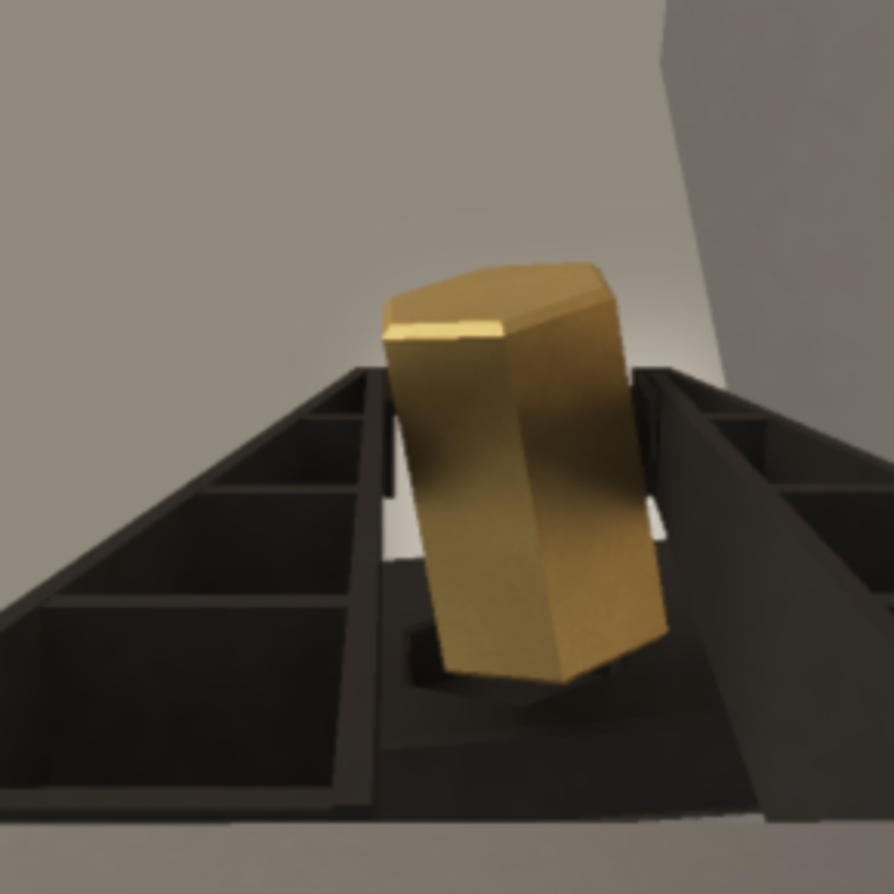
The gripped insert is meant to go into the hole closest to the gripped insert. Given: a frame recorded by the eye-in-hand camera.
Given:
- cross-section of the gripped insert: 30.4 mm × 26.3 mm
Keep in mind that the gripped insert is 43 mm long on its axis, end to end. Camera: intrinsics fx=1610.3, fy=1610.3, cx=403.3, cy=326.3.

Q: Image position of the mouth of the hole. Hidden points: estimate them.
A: (511, 647)
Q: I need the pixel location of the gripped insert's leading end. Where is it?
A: (551, 632)
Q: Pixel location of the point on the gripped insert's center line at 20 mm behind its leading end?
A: (525, 479)
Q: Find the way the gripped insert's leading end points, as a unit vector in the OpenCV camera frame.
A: [0.18, 0.95, 0.25]
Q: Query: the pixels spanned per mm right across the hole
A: 7.6
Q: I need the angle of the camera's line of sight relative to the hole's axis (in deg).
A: 64°
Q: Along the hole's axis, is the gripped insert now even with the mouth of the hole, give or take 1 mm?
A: no
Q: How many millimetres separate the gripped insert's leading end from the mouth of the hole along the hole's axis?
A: 9.0 mm
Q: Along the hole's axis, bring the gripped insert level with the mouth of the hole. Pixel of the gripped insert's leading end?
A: (555, 699)
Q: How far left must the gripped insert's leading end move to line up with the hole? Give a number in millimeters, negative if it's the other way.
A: 5.2
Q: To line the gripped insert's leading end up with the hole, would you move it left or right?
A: left
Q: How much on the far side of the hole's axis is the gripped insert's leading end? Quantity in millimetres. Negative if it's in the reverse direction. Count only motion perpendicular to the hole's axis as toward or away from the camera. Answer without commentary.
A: -15.2
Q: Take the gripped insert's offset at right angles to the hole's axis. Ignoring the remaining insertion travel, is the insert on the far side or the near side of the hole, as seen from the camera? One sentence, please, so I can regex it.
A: It is on the near side.
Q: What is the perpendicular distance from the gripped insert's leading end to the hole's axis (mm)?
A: 16.1 mm
